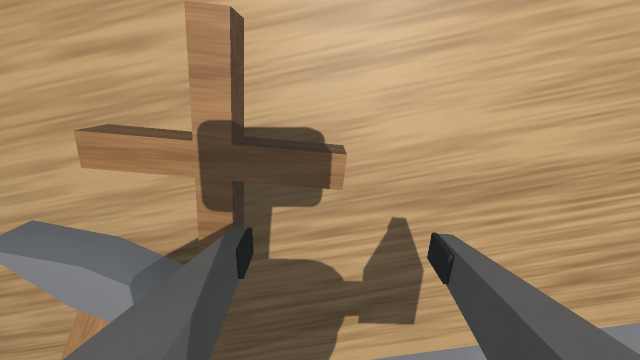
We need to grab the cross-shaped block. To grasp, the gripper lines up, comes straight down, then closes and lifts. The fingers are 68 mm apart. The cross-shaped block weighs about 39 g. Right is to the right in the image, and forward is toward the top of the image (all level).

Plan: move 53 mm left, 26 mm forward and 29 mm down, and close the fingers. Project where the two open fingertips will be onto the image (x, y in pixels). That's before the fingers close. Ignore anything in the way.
(146, 156) and (296, 160)

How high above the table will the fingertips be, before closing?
9 mm

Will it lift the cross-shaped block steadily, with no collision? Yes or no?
No

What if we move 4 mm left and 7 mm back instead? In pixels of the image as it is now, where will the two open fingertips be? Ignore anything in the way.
(244, 256) and (416, 260)

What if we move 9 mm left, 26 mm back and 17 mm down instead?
(247, 268) and (390, 272)

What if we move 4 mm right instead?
(264, 240) and (440, 245)

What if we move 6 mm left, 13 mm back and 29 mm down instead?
(256, 231) and (392, 235)
